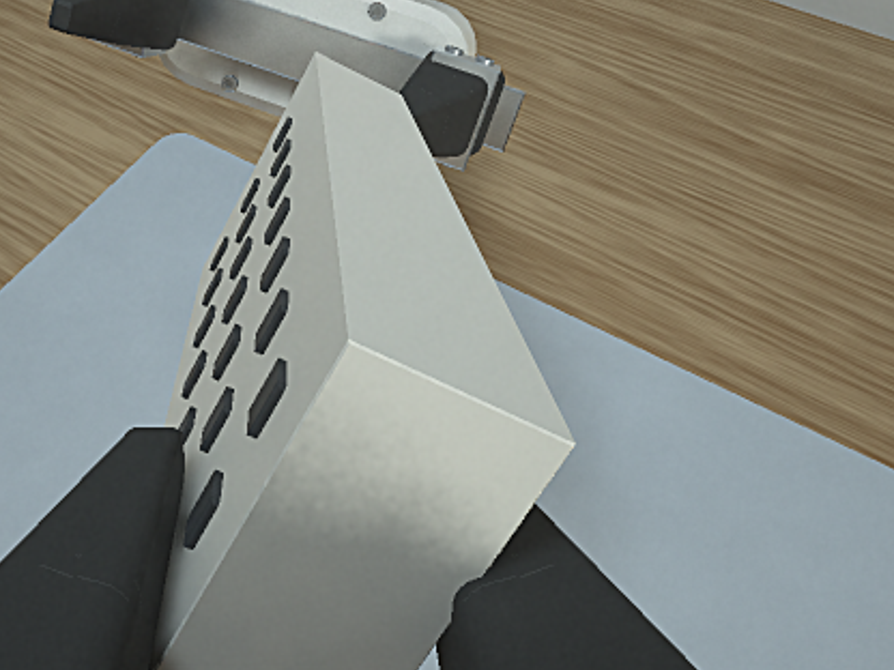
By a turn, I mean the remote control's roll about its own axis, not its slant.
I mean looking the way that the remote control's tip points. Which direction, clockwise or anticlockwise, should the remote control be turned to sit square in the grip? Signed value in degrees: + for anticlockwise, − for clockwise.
27.0

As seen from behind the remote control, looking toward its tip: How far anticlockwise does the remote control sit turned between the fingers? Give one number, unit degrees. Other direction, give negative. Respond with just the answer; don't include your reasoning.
-27.0

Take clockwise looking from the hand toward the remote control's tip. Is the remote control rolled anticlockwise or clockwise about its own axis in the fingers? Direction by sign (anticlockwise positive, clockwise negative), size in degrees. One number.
-27.0

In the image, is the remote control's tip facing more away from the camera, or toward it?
away
